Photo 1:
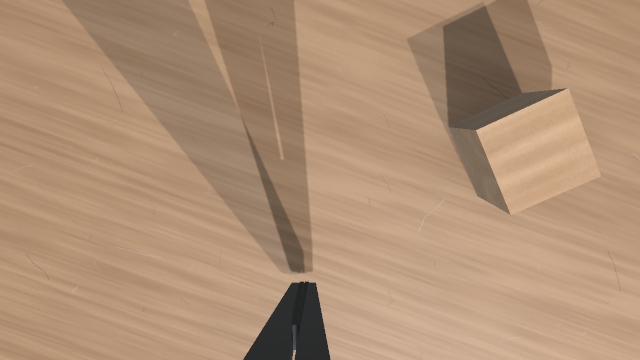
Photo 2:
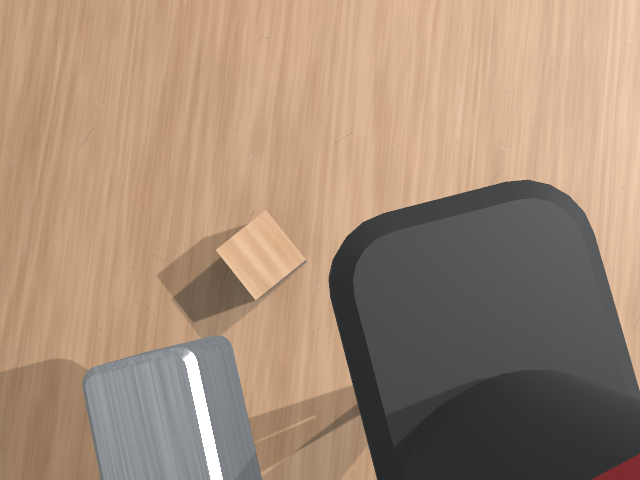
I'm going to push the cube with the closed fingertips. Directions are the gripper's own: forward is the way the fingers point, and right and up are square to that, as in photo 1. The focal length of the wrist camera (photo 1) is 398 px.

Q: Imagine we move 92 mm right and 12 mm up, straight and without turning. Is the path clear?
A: Yes.
